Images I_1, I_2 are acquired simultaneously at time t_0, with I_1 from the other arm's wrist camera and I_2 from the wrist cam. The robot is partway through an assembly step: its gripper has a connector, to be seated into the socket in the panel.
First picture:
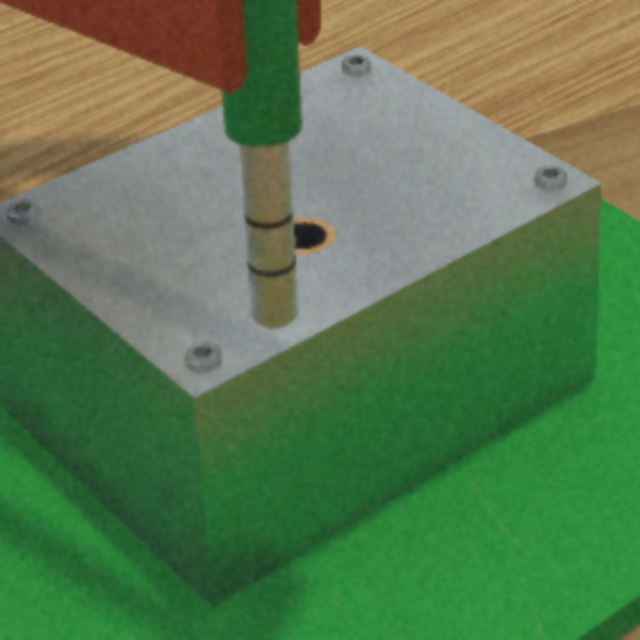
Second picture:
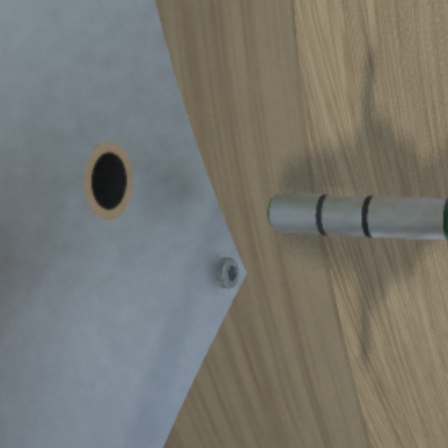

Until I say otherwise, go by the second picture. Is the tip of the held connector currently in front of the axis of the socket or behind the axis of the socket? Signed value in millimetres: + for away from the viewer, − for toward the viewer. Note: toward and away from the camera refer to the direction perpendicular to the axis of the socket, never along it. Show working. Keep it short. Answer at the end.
The second picture: tip at [273, 212], socket at [109, 181]
The first picture: tip at [275, 318], socket at [303, 236]
Let g be the gap along the axis, d the offset away from the second picture's camera, and s the offset downward in the second picture
s ≈ 2.8 mm
In the second picture it looks 27.0 mm out along the axis: 0.74 g + 0.67 d - 0.02 s = 27.0
In the first picture it looks -10.7 mm out along the axis: 0.82 g - 0.57 d + 0.03 s = -10.7
Solving: g = 8.4 mm, d = 31.1 mm
So: 31.1
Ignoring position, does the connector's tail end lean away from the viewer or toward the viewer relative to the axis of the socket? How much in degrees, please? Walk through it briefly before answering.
Tip at [273, 212]
20 mm back along its center line: [389, 217]
If it were straight, that would be at [389, 217]
The difference has a component of 0.0 px toward the viewer
At about 1.91 px/mm, that's 0.0 / 1.91 = 0.0 mm
Its tail end leans asin(0.0 / 20) = 0° that way
So: 0°
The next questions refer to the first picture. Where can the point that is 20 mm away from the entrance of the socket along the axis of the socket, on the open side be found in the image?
[297, 121]
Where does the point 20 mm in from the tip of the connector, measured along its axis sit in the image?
[267, 192]
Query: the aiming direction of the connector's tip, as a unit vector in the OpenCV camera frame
[0.03, 0.89, 0.45]
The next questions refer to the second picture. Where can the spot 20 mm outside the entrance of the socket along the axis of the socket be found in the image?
[239, 188]
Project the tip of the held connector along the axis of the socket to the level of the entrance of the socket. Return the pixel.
[230, 209]
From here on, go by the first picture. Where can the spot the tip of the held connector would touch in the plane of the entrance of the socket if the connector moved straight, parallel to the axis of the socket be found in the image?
[278, 368]
